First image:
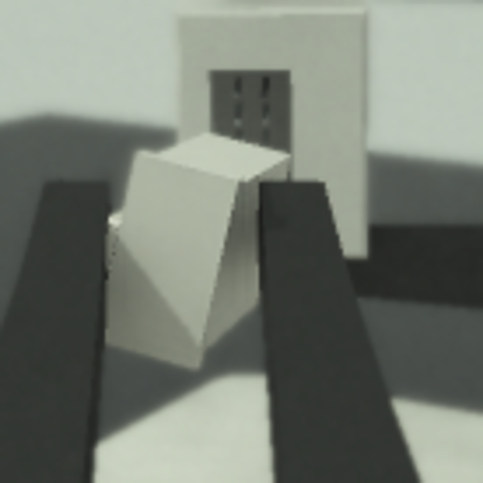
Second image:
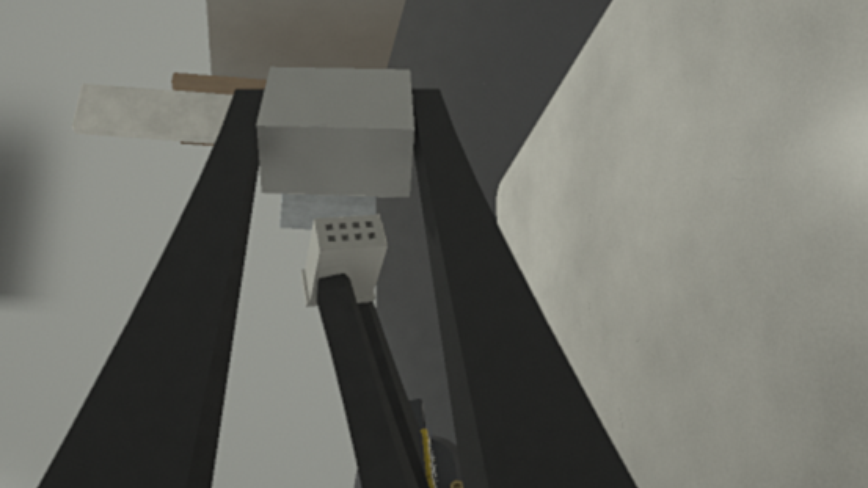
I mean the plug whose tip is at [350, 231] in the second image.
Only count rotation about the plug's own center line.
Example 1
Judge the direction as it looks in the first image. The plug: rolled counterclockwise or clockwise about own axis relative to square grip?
clockwise
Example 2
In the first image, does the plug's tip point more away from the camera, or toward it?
away
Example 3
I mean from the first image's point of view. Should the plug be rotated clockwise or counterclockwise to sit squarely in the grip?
counterclockwise
